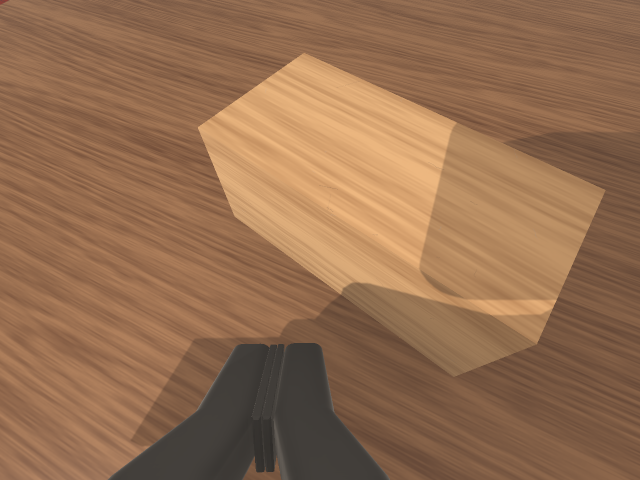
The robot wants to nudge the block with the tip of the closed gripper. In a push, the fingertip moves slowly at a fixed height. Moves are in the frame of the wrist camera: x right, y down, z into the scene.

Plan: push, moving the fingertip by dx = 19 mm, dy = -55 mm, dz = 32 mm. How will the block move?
It slides, and turns clockwise by about 30° (seen from above).

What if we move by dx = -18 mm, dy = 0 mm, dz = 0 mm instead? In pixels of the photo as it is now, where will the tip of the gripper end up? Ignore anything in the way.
[202, 367]
